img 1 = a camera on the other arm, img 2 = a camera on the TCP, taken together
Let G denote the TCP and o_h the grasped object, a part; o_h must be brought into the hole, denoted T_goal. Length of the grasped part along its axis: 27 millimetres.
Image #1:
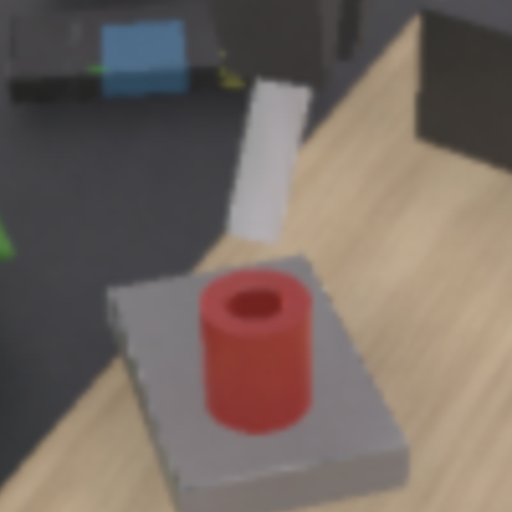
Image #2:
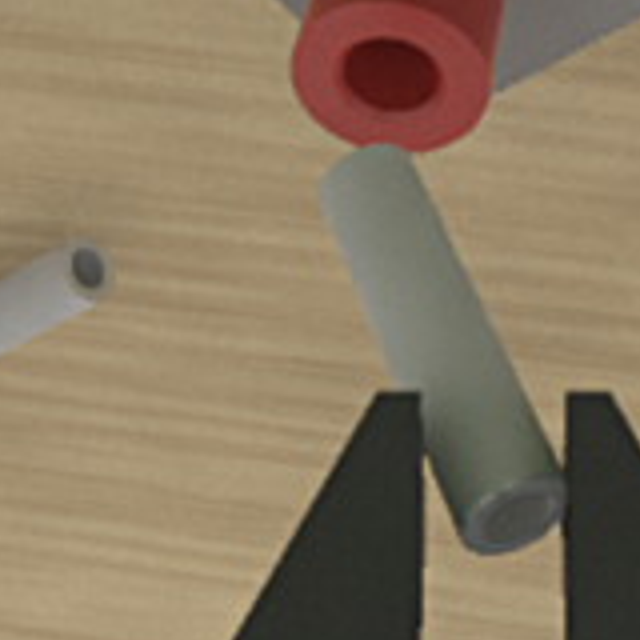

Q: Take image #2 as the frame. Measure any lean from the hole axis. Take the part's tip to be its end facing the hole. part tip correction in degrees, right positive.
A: 28
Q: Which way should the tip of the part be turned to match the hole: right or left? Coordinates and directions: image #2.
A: Right
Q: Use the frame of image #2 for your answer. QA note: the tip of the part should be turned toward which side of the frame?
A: Right
